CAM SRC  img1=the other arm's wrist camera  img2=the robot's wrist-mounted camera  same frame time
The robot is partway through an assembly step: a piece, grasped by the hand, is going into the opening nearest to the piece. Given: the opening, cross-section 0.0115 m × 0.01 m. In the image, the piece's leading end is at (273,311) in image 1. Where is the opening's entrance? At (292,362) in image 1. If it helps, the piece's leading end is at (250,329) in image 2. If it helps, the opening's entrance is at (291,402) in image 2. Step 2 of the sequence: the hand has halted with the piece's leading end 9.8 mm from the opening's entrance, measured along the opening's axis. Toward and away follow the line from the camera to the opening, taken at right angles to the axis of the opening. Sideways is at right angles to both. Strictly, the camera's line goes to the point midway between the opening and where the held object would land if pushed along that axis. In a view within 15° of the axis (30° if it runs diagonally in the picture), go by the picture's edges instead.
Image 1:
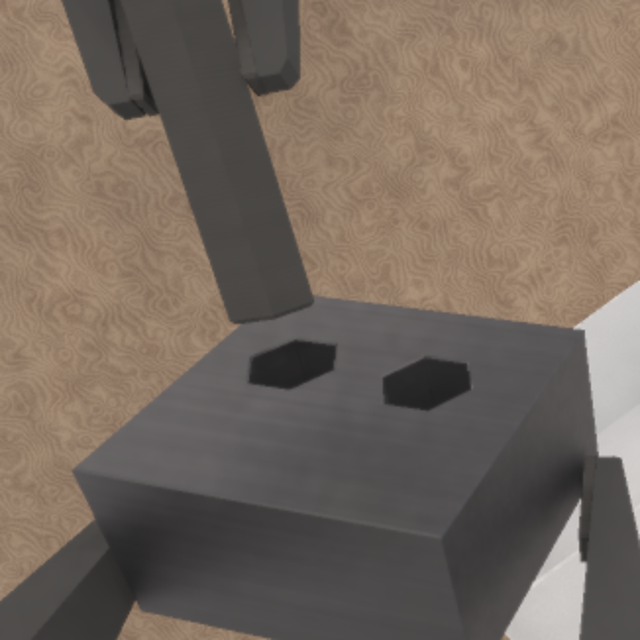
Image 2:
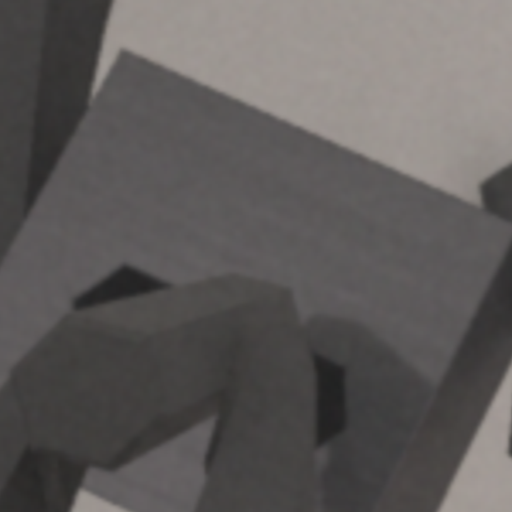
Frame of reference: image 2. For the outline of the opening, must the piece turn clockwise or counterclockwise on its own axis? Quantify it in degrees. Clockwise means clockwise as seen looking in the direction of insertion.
10 deg clockwise
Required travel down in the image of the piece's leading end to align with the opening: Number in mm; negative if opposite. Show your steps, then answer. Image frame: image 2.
Leading end at (250,329), opening at (291,402)
Gap along the axis ≈ 9.8 mm
Pushed straight in, it lands at (282,350)
Its miss has a component of 51.3 px up in the image
Scale that way ≈ 10.63 px/mm
Offset = 51.3 / 10.63 = 4.8 mm
=> +4.8
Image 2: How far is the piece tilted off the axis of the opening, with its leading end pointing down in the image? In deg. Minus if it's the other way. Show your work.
Leading end at (250,329)
30 mm back along its center line: (161,364)
If it were straight, that would be at (125,245)
The difference has a component of 115.8 px down in the image
At about 13.51 px/mm, that's 115.8 / 13.51 = 8.6 mm
Its tail end leans asin(8.6 / 30) = 17° that way, so its leading end points up in the image
=> -17
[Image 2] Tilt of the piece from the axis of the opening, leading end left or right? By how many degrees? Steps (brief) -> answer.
Leading end at (250,329)
30 mm back along its center line: (161,364)
If it were straight, that would be at (125,245)
The difference has a component of 37.7 px right
At about 13.53 px/mm, that's 37.7 / 13.53 = 2.8 mm
Its tail end leans asin(2.8 / 30) = 5° that way, so its leading end points left
=> 5 deg left
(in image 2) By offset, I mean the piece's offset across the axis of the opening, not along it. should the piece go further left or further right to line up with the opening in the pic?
further right
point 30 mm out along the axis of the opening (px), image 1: (217,121)
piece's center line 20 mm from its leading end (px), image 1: (214,129)
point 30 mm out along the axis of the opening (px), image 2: (181,337)
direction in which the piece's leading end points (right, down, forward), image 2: [-0.04, -0.05, 1.00]
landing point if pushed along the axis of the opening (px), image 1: (296,383)
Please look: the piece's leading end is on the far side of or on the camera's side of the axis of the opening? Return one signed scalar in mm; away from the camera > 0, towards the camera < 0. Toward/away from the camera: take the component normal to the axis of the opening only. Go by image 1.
-4.9
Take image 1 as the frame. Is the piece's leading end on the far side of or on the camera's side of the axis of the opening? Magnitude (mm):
4.9 mm to the camera's side
